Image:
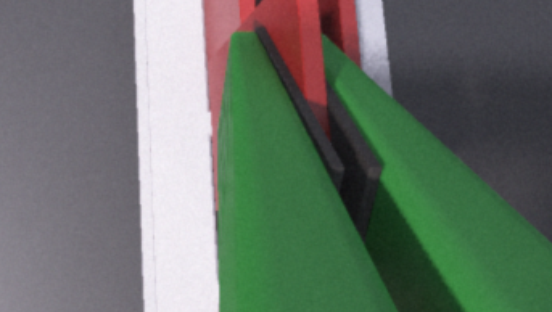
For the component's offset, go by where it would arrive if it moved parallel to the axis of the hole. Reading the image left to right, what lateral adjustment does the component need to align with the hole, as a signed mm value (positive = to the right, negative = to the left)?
+3 mm
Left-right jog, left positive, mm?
-3 mm
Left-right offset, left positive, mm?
3 mm
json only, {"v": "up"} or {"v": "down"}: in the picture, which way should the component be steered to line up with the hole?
{"v": "down"}
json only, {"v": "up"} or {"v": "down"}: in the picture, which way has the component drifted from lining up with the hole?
{"v": "up"}
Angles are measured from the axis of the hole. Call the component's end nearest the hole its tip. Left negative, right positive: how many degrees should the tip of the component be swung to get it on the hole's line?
3°
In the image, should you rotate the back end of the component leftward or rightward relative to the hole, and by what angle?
Leftward, 3°
